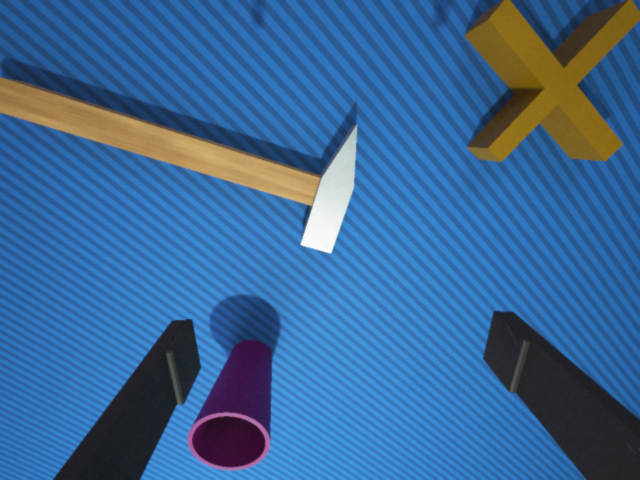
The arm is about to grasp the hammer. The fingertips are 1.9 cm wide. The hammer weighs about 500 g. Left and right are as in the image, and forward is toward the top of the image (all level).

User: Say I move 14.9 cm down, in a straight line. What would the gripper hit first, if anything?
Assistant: Nothing

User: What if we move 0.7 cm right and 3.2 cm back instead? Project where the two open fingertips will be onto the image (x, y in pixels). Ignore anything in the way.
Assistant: (231, 418) and (489, 408)

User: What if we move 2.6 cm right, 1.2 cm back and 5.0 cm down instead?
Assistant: (292, 294) and (476, 290)

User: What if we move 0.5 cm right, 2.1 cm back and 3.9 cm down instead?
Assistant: (246, 323) and (441, 318)

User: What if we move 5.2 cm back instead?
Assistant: (217, 459) and (460, 449)

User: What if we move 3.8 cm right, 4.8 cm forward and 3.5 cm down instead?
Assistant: (315, 173) and (555, 171)

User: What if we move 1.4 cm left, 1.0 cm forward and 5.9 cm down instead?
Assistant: (209, 247) and (395, 243)

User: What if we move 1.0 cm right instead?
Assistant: (228, 342) and (516, 334)

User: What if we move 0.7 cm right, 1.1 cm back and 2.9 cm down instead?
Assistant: (243, 317) and (459, 311)
